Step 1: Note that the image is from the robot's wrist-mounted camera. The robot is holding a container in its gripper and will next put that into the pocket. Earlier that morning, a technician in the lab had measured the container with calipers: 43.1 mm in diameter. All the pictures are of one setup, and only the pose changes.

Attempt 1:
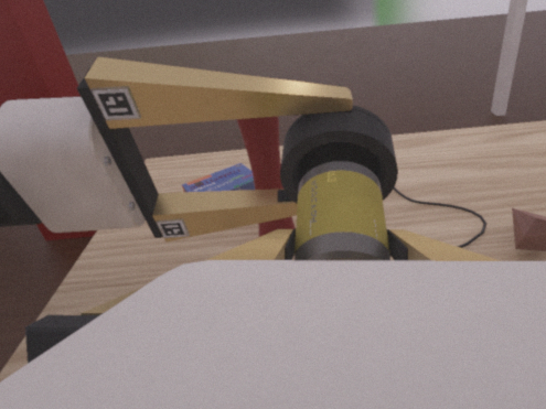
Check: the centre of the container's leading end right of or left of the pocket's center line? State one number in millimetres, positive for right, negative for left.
0.0

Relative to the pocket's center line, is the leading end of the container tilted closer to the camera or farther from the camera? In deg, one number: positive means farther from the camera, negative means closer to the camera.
0
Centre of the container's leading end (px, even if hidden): (339, 189)
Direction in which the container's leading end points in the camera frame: [0.01, -0.74, 0.68]
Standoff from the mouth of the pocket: 8.6 mm

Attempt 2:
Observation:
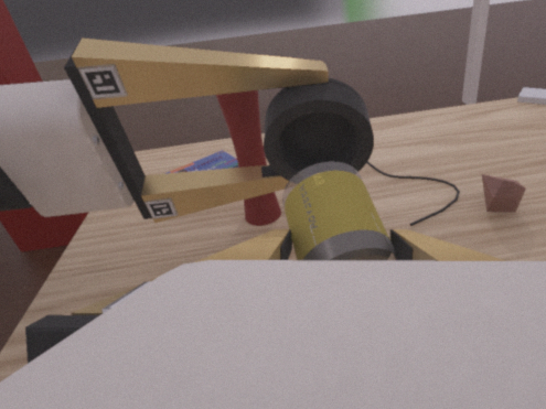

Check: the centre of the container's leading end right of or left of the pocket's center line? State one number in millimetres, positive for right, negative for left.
-1.0

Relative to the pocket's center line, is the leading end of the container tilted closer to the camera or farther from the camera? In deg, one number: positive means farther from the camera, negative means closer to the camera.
-1
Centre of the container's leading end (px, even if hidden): (321, 190)
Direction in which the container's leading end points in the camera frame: [-0.24, -0.72, 0.65]
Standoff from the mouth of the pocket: 31.9 mm

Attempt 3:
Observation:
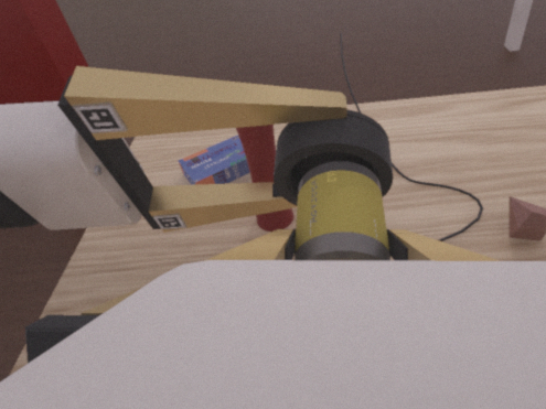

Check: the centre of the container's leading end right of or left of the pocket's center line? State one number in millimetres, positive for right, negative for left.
3.3

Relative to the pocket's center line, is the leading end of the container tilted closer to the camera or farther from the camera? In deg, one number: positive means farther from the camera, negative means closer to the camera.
10
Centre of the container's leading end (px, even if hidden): (339, 189)
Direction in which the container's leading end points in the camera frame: [0.01, -0.74, 0.68]
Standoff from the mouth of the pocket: 4.7 mm

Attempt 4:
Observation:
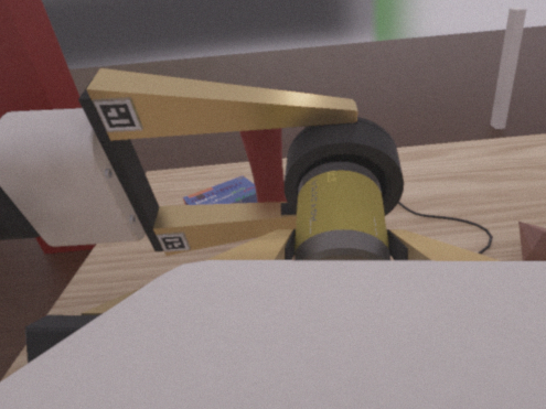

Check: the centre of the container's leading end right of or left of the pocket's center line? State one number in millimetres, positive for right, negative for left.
-2.3

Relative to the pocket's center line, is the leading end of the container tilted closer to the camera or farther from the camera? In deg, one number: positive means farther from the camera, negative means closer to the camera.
0
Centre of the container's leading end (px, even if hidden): (339, 190)
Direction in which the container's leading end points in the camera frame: [0.01, -0.71, 0.70]
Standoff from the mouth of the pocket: 0.8 mm
